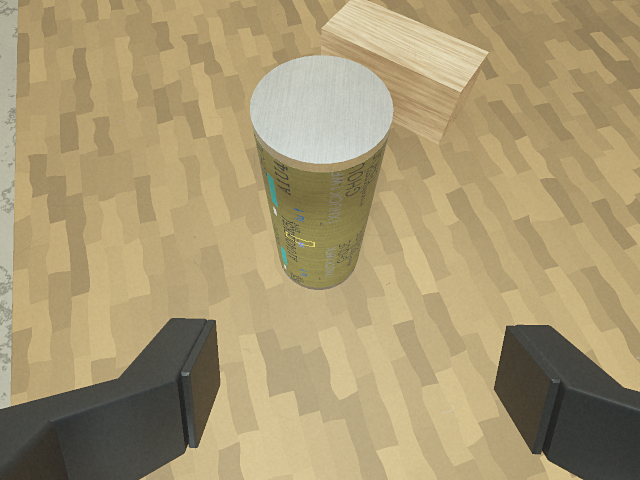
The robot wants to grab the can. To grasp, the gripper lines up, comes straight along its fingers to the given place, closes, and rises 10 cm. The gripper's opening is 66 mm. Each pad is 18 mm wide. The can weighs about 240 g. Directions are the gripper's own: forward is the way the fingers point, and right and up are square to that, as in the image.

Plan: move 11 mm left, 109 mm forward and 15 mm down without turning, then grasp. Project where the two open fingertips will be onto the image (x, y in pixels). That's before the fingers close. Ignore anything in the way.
[250, 248] and [381, 251]

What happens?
It slips out as the fingers close.

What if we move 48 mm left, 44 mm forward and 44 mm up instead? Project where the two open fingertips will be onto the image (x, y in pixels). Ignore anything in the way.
[87, 138] and [305, 142]

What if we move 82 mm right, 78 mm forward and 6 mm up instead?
[460, 232] and [619, 235]

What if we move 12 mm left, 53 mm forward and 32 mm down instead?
[227, 339] and [396, 343]

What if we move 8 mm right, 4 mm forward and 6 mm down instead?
[256, 364] and [519, 369]

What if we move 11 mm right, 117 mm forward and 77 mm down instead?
[295, 345] and [409, 347]

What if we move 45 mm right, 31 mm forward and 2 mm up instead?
[389, 289] and [603, 293]

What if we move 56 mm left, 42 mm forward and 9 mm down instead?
[87, 298] and [280, 301]
